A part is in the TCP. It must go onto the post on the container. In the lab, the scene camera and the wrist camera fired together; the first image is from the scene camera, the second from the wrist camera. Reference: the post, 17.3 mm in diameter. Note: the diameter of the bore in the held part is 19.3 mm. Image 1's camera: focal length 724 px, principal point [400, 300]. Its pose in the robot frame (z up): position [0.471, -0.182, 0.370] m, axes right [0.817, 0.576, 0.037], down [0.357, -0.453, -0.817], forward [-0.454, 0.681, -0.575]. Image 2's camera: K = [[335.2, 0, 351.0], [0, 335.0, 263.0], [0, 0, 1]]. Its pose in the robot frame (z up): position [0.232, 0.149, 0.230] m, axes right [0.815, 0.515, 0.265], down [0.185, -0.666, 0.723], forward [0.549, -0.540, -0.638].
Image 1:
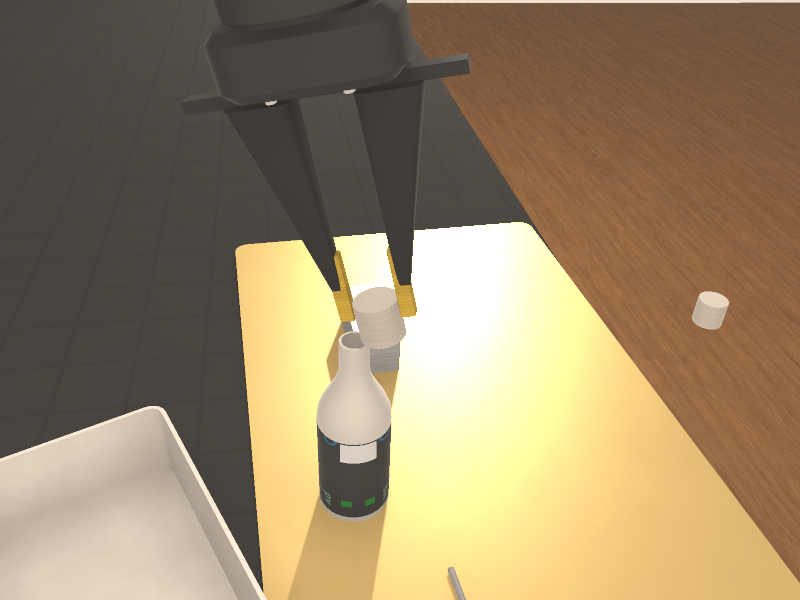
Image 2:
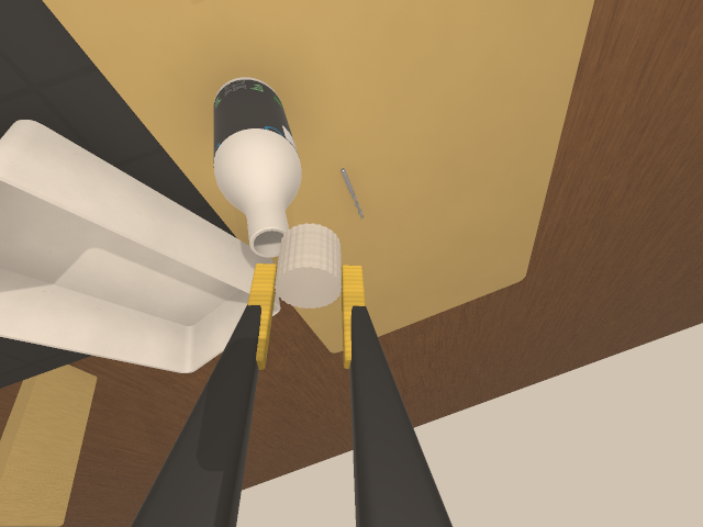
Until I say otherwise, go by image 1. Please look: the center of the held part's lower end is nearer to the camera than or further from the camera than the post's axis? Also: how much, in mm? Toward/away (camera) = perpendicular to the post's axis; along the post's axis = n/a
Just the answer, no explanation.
Nearer, 1.7 mm

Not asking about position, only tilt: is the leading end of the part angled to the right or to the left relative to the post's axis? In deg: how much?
Right, 13 degrees

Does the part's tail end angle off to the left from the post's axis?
Yes

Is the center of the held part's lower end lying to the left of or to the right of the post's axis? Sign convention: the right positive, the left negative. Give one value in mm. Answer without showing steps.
+15.8

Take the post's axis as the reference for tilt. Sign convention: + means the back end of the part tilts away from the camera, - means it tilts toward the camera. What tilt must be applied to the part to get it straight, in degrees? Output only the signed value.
-2
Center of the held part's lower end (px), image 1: [383, 334]
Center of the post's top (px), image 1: [354, 340]
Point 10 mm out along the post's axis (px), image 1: [354, 325]
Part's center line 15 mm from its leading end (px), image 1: [378, 312]
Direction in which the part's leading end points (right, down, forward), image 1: [0.18, 0.82, 0.54]
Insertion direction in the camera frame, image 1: [-0.04, 0.82, 0.58]
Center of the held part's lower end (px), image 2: [310, 246]
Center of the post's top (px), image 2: [271, 243]
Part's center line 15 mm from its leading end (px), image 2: [309, 272]
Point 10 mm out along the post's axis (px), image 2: [273, 260]
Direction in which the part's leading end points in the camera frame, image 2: [-0.04, -0.73, 0.68]
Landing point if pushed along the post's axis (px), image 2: [308, 237]
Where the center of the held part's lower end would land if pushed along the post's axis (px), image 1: [383, 342]

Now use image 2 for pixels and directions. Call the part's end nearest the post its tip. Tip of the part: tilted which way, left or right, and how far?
13° to the right

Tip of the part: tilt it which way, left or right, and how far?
13° to the left
